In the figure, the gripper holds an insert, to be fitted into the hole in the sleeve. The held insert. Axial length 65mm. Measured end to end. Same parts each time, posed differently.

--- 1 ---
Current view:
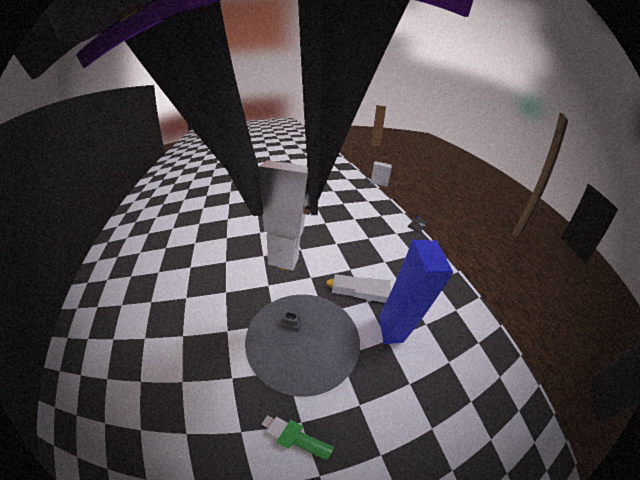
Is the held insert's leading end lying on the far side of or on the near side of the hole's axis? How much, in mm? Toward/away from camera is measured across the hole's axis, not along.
3.9 mm to the near side
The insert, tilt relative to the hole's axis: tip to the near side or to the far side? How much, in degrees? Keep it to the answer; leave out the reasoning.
1.6 degrees to the near side
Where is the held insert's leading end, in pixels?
[283, 269]
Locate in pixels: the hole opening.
[290, 315]

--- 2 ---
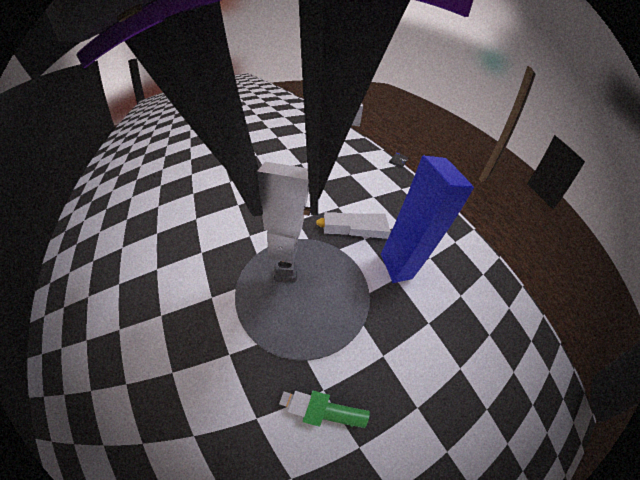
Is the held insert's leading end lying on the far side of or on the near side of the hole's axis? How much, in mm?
5.3 mm to the near side
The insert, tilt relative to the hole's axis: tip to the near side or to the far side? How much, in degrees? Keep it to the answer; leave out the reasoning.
2.3 degrees to the near side
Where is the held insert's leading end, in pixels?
[282, 260]
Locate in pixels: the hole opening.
[284, 264]

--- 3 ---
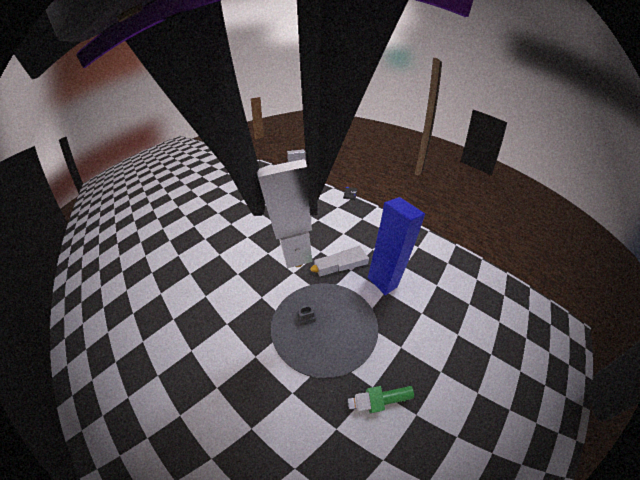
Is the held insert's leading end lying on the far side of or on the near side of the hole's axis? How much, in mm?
8.6 mm to the near side
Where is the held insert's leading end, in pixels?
[298, 266]
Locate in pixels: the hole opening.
[305, 310]

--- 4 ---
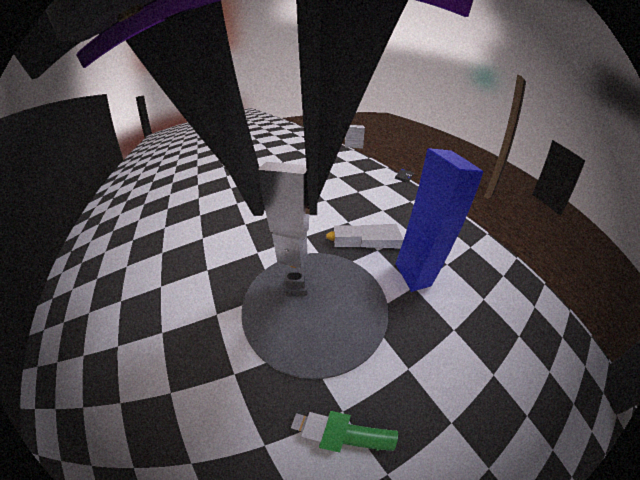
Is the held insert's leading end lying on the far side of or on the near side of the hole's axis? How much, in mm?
0.3 mm to the far side
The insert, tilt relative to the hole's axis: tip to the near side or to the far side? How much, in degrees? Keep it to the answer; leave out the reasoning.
0.0 degrees
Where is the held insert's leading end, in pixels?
[293, 266]
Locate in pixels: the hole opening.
[294, 275]
